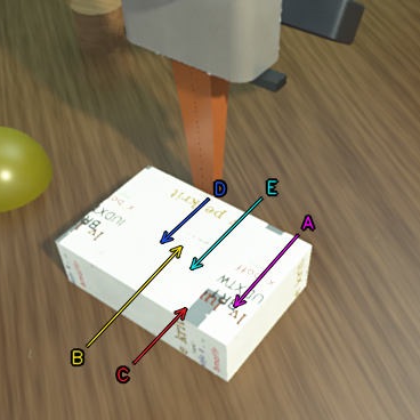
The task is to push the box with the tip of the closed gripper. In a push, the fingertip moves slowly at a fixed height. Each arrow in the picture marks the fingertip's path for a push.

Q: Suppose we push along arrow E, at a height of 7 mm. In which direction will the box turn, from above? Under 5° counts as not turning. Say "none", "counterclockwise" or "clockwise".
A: none
